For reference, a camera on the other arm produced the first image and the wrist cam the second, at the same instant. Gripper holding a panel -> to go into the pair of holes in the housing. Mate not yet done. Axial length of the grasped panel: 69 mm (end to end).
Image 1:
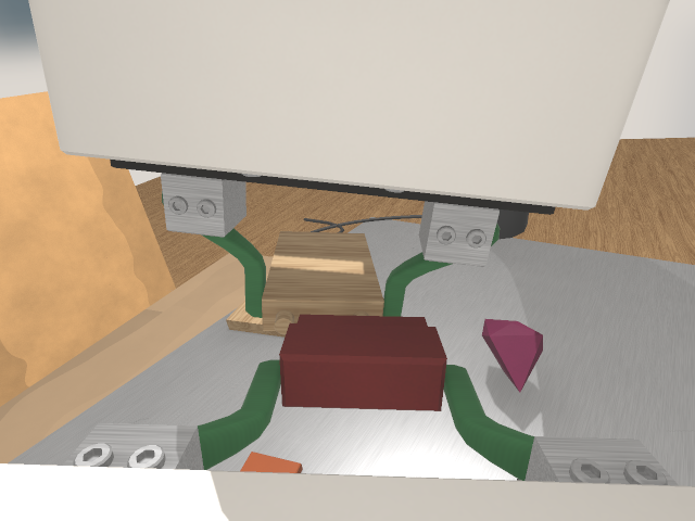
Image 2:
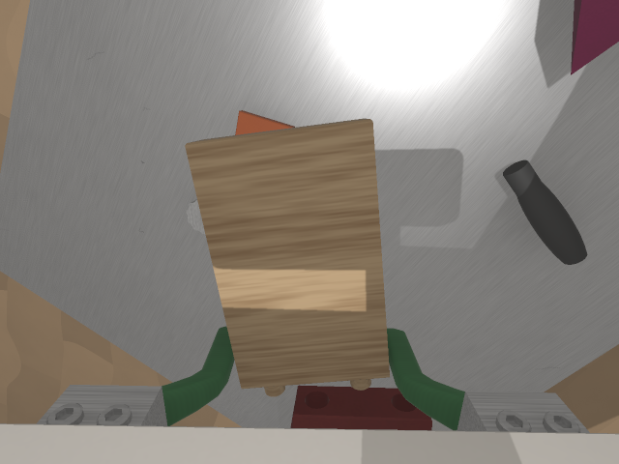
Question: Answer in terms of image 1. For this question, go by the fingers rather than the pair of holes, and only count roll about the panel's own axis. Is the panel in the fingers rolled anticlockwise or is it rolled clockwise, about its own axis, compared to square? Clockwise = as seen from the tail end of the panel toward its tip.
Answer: Clockwise

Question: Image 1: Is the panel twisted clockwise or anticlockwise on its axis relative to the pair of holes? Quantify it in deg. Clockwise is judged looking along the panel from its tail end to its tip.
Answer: 2° anticlockwise

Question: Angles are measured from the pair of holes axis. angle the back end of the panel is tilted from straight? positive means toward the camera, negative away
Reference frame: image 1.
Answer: +4°

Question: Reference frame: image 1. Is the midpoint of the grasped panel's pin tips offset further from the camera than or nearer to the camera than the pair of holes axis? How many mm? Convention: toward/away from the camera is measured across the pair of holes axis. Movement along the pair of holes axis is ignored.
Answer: 1.3 mm further

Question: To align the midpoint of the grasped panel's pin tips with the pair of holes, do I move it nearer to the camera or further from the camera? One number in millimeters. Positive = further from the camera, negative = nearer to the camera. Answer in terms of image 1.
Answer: -1.3

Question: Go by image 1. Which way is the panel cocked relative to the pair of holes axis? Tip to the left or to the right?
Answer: Right

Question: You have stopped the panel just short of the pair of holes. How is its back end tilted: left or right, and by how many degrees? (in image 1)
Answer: Left, 5°

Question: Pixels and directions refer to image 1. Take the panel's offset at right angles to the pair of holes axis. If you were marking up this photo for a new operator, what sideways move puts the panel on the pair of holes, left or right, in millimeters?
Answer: Right, 11.4 mm

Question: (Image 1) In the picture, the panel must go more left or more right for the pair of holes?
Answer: More right
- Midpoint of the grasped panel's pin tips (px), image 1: [323, 328]
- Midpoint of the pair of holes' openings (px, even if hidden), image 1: [361, 333]
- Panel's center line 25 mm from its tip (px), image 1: [322, 288]
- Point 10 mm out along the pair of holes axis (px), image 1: [361, 317]
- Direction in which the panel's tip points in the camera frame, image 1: [0.06, 0.41, -0.91]
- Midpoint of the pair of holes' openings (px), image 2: [360, 401]
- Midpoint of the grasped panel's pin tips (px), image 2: [317, 387]
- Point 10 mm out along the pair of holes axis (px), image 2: [360, 369]
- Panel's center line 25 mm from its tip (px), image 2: [306, 308]
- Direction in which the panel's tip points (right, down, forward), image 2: [0.13, 0.94, 0.31]
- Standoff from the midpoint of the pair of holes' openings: 3.5 mm
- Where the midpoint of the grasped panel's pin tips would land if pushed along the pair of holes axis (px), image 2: [318, 398]
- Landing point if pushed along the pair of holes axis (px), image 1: [322, 334]
